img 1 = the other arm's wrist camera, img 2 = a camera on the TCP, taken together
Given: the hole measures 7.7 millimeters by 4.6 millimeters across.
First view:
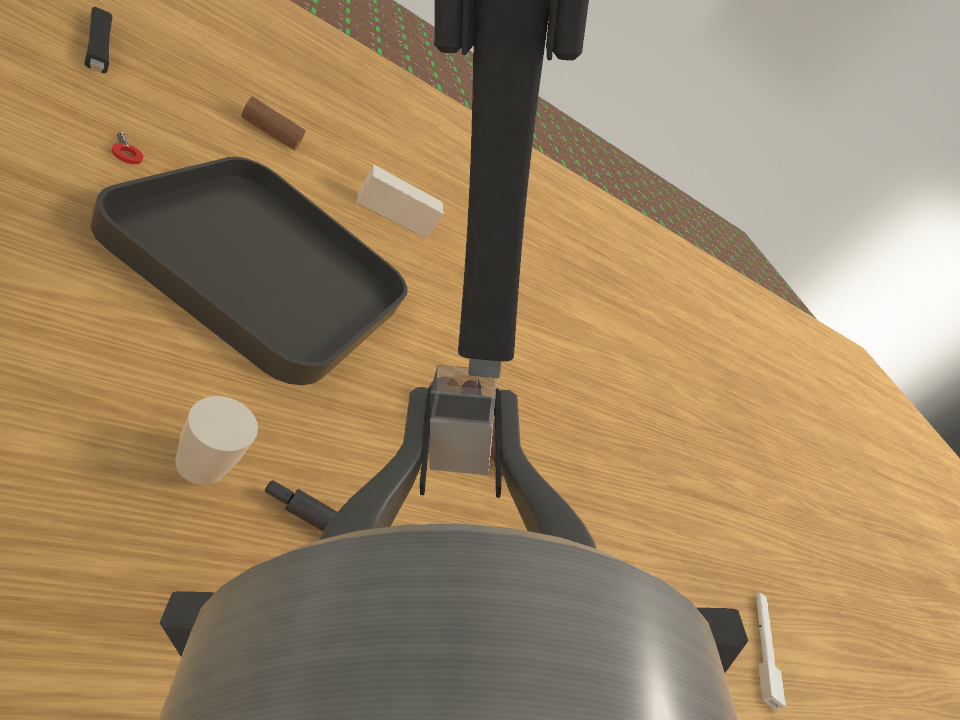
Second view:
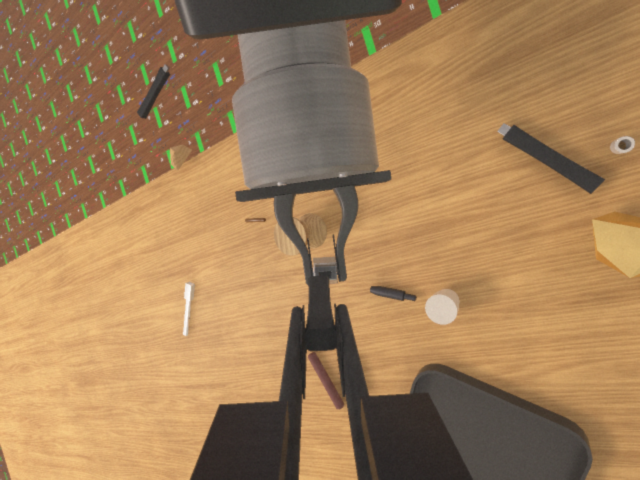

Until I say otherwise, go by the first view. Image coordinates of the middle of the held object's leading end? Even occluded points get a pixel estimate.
(484, 372)
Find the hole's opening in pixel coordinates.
(465, 380)
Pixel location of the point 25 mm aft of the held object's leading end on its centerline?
(492, 270)
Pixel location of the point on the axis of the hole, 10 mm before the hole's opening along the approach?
(466, 342)
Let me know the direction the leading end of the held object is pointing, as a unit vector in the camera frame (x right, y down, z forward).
[-0.05, 0.83, 0.56]
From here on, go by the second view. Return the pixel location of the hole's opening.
(325, 275)
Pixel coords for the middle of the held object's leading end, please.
(318, 280)
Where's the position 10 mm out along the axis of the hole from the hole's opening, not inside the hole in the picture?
(326, 280)
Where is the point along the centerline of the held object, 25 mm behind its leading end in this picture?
(319, 294)
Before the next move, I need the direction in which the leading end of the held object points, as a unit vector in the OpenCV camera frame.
[-0.01, -0.19, 0.98]
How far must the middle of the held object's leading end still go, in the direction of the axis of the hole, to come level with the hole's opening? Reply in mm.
1 mm
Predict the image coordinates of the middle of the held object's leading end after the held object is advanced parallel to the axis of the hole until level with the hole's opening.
(318, 279)
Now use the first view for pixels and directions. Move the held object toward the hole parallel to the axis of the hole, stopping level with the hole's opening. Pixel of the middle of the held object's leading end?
(484, 376)
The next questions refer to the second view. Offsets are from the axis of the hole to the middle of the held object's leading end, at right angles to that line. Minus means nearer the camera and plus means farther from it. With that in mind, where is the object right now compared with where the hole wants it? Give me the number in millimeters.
+2 mm
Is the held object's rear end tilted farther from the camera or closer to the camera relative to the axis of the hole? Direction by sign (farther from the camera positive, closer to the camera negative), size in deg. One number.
0
